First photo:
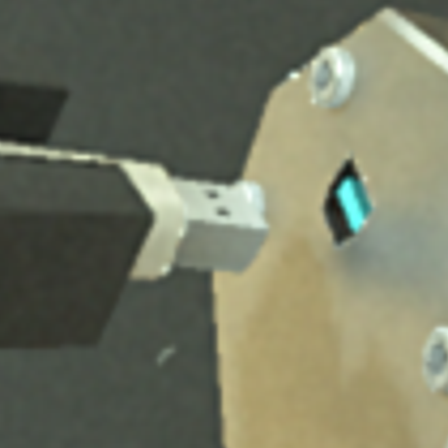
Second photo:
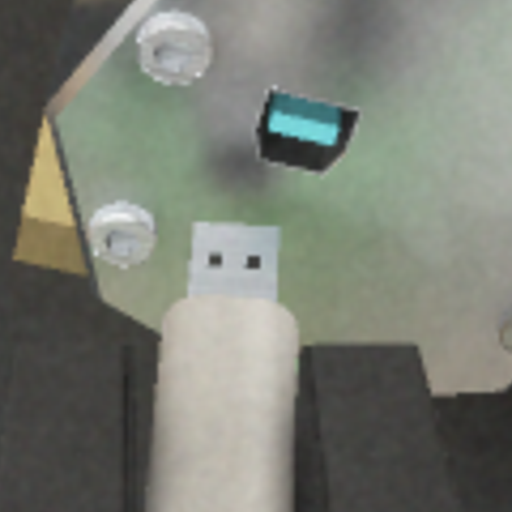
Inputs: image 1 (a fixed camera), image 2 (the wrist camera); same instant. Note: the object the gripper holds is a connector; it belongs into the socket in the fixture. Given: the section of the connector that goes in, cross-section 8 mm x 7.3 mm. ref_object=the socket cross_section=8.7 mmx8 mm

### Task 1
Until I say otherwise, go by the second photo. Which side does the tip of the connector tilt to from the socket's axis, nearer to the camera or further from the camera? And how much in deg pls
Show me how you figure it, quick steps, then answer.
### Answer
Tip at x=234, y=252
30 mm back along its center line: x=220, y=483
If it were straight, that would be at x=212, y=483
The difference has a component of 0.6 px nearer to the camera
At about 8.11 px/mm, that's 0.6 / 8.11 = 0.1 mm
Its tail end leans asin(0.1 / 30) = 0° that way
=> 0°

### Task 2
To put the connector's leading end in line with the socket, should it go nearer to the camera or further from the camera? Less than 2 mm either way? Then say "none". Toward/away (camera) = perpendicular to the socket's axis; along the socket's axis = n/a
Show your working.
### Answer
The second photo: tip at x=234, y=252, socket at x=303, y=133
The first photo: tip at x=246, y=234, socket at x=345, y=204
Let g be the gap along the axis, d the offset away from the second photo's camera, and s the offset to the right in the second photo
s ≈ -5.6 mm
In the second photo it looks 11.6 mm out along the axis: 0.59 g + 0.8 d + 0.02 s = 11.6
In the first photo it looks 11.0 mm out along the axis: 0.84 g + 0.28 d - 0.46 s = 11.0
Solving: g = 6.8 mm, d = 9.6 mm
=> Nearer

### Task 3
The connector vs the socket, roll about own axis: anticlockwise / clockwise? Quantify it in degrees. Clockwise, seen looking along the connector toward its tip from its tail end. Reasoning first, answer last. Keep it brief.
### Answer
Across its tip, its midline runs from x=193, y=249 to x=276, y=254
Matched to the socket, that would run from x=194, y=243 to x=275, y=261
So it's rolled about 11° anticlockwise
=> 11° anticlockwise

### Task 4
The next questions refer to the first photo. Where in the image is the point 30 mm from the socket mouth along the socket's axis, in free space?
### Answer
x=118, y=169

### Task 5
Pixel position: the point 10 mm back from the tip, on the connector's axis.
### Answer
x=173, y=224

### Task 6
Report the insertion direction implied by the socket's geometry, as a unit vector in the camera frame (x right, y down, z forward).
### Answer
[0.85, 0.15, 0.51]

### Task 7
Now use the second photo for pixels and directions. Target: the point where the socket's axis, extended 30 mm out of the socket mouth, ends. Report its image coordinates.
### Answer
x=290, y=350

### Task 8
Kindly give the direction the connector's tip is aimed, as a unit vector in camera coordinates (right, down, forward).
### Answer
[0.09, -0.66, 0.74]

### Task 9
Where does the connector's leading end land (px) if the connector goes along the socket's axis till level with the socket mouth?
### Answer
x=239, y=207

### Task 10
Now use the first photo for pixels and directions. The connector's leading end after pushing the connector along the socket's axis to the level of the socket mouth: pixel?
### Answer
x=295, y=241
